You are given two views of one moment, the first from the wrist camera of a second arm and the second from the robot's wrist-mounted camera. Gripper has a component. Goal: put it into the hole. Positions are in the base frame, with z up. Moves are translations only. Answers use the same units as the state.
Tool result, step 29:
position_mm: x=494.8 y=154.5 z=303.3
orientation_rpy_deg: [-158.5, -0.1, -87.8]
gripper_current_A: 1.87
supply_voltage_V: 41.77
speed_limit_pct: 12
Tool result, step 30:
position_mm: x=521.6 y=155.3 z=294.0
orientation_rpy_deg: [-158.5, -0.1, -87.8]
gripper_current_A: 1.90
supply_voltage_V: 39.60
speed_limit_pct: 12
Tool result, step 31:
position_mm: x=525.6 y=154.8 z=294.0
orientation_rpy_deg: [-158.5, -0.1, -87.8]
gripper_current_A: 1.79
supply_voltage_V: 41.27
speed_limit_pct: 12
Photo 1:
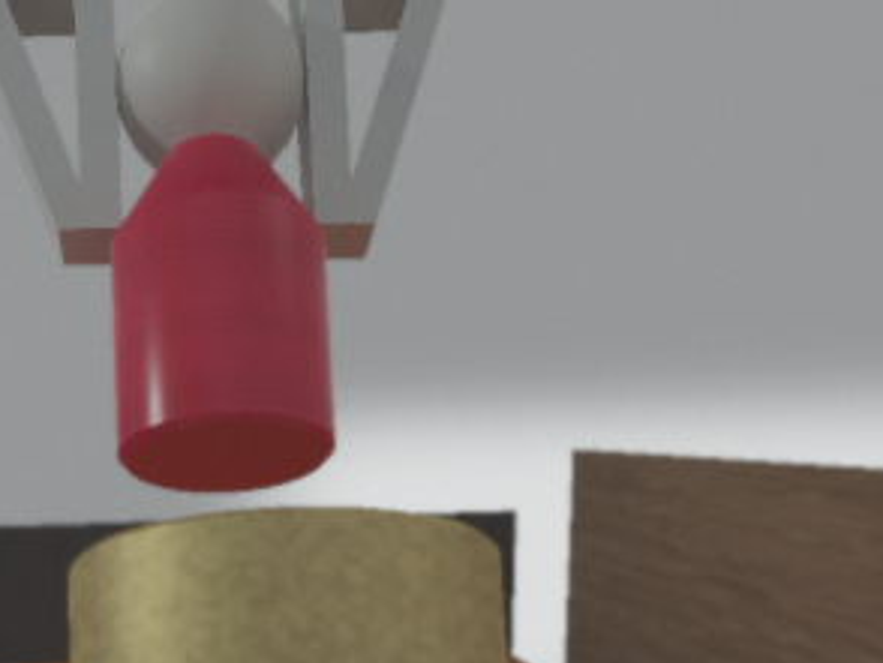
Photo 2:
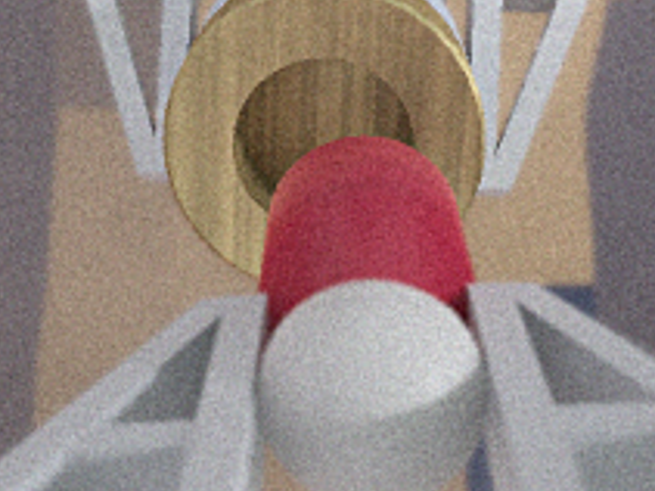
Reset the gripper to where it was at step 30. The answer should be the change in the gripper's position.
x=-4.0 y=0.5 z=0.0
